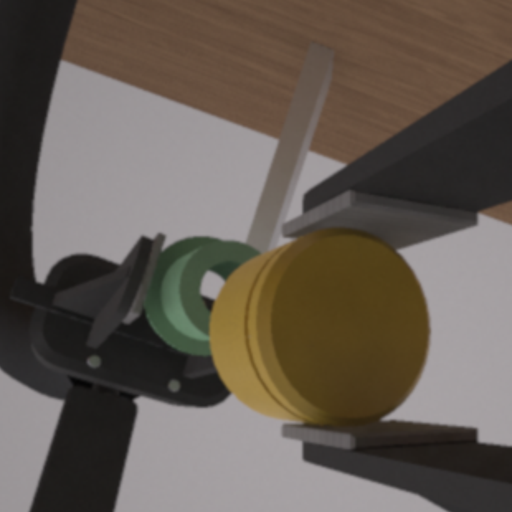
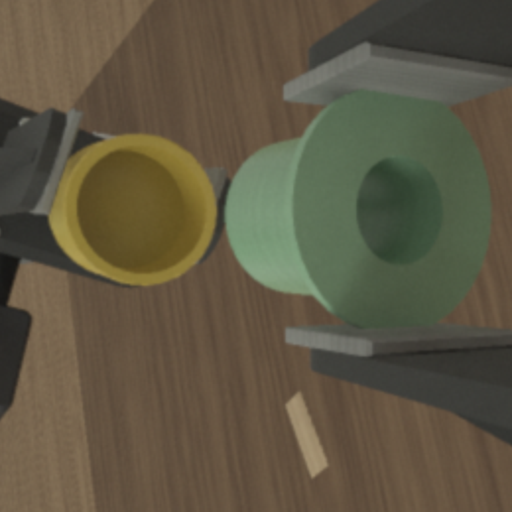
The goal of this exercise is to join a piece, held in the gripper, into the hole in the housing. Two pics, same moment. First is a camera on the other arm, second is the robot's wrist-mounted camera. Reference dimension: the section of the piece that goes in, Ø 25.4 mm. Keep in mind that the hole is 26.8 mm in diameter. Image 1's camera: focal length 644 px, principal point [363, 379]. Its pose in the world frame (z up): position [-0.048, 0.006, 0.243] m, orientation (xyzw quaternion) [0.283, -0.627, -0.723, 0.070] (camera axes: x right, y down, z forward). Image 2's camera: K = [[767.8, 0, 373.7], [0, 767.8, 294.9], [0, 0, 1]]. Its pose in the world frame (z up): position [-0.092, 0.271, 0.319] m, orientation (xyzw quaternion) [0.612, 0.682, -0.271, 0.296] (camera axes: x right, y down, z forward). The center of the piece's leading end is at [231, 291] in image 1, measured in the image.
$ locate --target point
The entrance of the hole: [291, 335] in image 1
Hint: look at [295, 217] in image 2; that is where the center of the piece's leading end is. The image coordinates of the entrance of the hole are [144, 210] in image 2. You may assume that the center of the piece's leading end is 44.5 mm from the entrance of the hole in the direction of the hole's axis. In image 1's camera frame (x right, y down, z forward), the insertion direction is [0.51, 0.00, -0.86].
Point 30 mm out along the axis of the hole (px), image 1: [236, 343]
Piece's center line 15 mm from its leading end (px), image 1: [216, 294]
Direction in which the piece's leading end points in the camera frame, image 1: [0.45, 0.07, -0.89]
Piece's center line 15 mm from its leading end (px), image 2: [343, 214]
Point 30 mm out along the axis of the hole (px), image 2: [185, 211]
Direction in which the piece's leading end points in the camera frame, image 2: [-0.58, -0.05, 0.81]
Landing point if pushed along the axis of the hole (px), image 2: [210, 215]
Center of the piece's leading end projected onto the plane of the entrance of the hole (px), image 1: [309, 263]
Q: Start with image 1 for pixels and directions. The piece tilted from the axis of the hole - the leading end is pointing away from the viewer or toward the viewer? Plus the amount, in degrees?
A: Toward, 5°
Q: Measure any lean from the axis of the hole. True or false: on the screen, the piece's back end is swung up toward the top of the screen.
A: True
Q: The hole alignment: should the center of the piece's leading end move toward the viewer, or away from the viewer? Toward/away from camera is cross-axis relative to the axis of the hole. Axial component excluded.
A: Toward
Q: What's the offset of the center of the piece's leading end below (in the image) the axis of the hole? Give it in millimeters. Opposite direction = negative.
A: -12.3
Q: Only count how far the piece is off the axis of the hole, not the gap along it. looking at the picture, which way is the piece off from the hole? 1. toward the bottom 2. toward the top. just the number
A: 2
